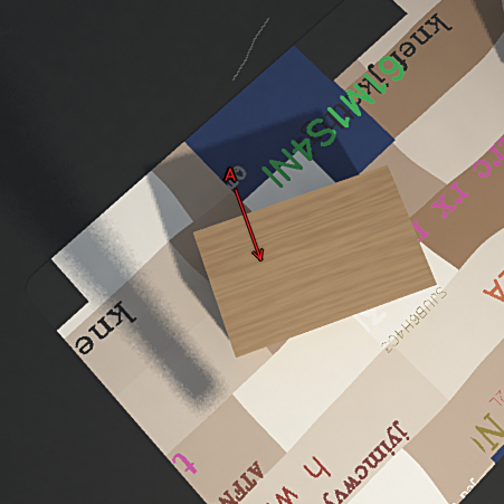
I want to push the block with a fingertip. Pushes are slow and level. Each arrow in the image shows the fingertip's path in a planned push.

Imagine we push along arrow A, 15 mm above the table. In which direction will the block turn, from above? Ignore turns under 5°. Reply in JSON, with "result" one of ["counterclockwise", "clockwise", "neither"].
{"result": "counterclockwise"}
